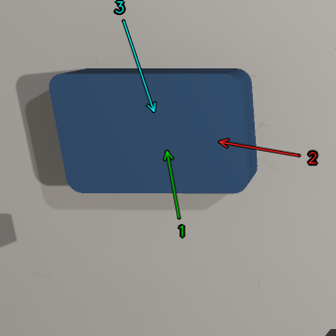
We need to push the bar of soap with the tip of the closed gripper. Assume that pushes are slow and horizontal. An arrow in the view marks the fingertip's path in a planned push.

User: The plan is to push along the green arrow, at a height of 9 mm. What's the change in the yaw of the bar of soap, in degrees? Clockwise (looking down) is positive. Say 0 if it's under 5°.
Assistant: 0
